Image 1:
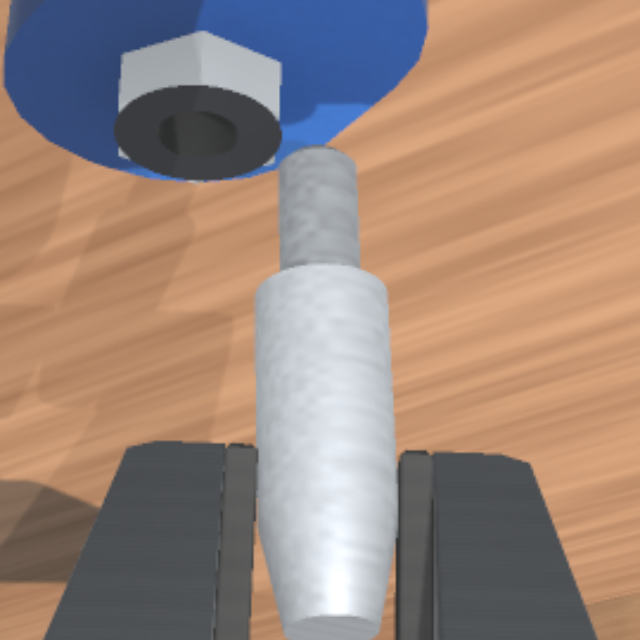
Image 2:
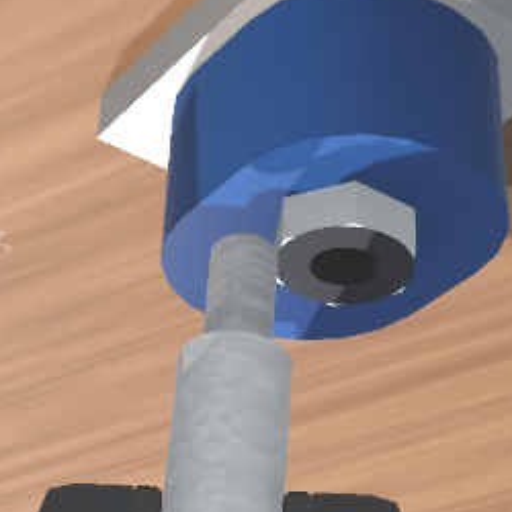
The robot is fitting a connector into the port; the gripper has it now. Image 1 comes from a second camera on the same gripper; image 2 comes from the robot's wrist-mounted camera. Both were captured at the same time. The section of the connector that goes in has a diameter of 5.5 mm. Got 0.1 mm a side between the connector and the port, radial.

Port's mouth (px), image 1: [197, 134]
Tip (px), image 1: [316, 159]
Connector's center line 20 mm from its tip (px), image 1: [324, 419]
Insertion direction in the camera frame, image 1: [0.00, -0.83, 0.56]
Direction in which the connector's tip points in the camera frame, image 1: [-0.03, -0.83, 0.55]
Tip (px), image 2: [245, 245]
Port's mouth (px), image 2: [344, 266]
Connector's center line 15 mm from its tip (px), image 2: [231, 406]
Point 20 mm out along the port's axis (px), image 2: [343, 485]
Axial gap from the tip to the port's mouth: 0.0002 m
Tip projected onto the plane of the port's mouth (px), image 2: [245, 243]
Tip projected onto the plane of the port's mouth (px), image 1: [316, 157]
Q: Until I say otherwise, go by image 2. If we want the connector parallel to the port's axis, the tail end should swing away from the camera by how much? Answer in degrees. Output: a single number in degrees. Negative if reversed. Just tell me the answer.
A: 1
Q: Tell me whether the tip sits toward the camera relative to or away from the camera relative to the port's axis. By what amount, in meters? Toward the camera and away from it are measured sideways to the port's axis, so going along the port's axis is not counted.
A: 0.0030 m toward
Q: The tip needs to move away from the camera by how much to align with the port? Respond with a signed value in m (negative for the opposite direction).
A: 0.0030
